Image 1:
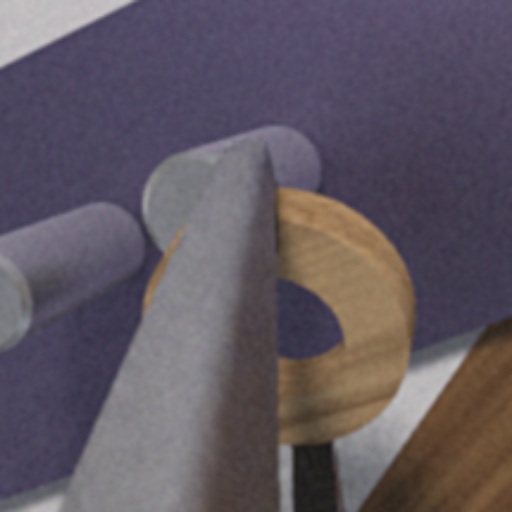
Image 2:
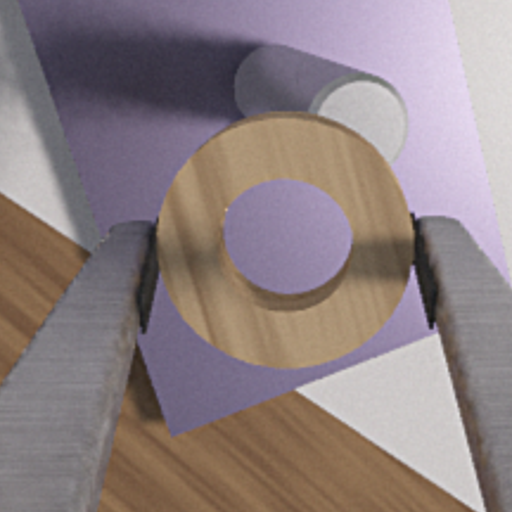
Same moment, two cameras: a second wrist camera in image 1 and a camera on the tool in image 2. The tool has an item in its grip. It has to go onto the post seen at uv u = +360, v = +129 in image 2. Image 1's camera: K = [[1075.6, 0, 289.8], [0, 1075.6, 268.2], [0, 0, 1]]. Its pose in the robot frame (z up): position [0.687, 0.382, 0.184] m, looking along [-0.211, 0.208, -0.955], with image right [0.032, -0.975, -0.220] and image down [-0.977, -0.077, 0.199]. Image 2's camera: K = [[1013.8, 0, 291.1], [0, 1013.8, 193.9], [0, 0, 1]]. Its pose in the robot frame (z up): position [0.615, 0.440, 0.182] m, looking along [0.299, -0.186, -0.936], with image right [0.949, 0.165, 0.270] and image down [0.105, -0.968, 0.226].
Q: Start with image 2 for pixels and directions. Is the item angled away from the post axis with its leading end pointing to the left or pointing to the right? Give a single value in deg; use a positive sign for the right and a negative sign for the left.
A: 19
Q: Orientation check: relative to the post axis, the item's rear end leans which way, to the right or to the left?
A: left
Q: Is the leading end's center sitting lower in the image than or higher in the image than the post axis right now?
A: lower
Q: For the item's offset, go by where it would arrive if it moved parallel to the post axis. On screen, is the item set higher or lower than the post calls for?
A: lower
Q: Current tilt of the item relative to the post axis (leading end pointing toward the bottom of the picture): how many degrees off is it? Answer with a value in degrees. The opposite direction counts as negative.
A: 2
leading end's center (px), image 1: [287, 303]
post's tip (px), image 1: [195, 210]
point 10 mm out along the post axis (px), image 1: [170, 222]
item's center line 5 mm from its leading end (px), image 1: [278, 325]
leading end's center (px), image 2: [288, 231]
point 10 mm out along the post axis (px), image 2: [386, 142]
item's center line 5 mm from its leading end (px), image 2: [285, 240]
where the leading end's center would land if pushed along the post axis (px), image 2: [276, 219]
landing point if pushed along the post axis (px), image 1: [297, 292]
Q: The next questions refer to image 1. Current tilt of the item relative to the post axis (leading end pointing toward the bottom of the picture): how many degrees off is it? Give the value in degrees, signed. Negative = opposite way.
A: -19
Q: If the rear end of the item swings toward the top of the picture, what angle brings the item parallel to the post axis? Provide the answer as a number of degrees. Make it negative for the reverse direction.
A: 19
